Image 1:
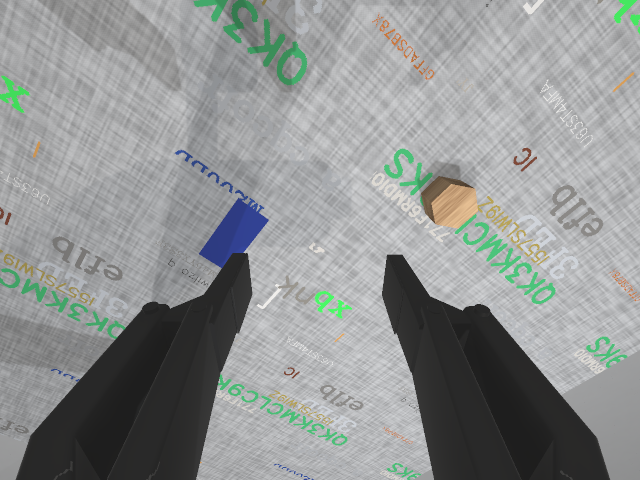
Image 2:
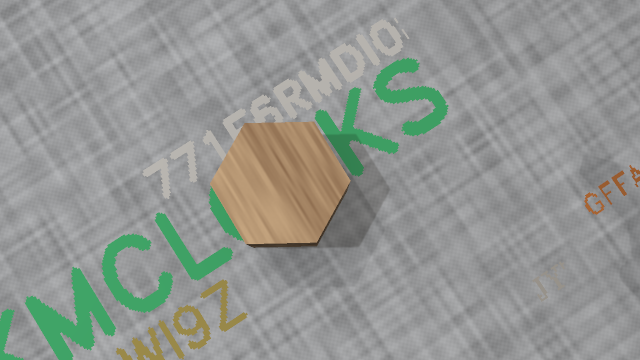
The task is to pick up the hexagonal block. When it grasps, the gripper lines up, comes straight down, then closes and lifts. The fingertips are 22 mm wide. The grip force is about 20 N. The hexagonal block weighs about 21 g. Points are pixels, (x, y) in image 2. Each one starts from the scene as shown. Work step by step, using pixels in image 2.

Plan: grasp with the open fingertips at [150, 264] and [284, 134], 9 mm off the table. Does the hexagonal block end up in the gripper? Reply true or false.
Way in: a finger hits the hexagonal block at [284, 122].
Answer: false

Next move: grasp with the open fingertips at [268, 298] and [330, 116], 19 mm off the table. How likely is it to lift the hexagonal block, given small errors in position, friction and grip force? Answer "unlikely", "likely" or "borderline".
Way in: clear.
The fingers overlap it by 10 mm from their tips.
Width at the pads: 42 mm
Once gripped, the pads press on it about 10° from head-on.
Weight: about 21 g
Center of mass: [282, 187], 8 mm horizontally from the middle of where it's gripped
The pads can hold that.
Answer: likely

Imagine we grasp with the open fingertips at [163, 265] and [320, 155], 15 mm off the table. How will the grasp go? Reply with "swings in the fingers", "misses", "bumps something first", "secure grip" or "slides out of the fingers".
Way in: a finger hits the hexagonal block at [304, 122].
Answer: bumps something first

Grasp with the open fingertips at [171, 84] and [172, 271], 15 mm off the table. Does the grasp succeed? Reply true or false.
Way in: clear.
Between the pads: nothing. They close 3 mm to the side of it.
Answer: false
